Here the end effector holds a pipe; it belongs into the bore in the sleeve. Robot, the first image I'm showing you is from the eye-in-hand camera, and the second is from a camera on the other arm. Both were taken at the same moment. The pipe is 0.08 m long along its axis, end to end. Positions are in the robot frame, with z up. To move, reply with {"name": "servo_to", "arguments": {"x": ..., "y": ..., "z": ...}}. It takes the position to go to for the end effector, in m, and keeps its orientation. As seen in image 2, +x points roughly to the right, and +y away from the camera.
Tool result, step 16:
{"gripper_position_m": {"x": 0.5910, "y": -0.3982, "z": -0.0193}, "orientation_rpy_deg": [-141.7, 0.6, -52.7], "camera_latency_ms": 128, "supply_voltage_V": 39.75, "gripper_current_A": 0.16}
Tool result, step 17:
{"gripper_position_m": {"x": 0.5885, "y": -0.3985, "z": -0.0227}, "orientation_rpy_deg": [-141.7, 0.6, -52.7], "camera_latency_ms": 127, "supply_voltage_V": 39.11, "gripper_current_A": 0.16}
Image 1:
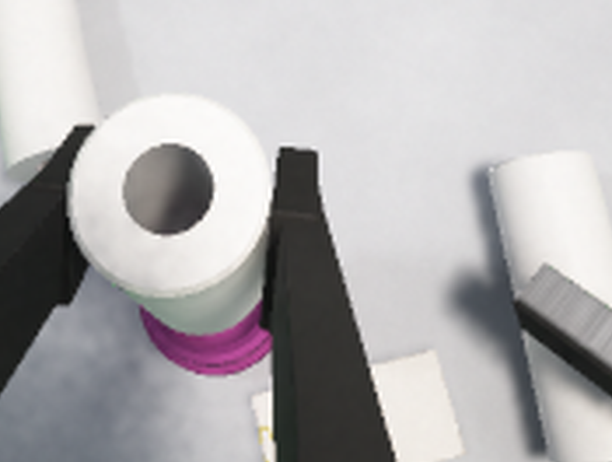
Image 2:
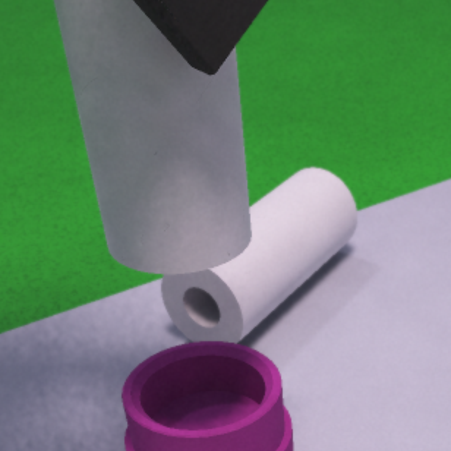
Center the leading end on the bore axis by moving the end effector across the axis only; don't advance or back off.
{"name": "servo_to", "arguments": {"x": 0.5885, "y": -0.3985, "z": -0.0227}}

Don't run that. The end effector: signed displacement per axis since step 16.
{"x": -0.0025, "y": -0.0003, "z": -0.0034}
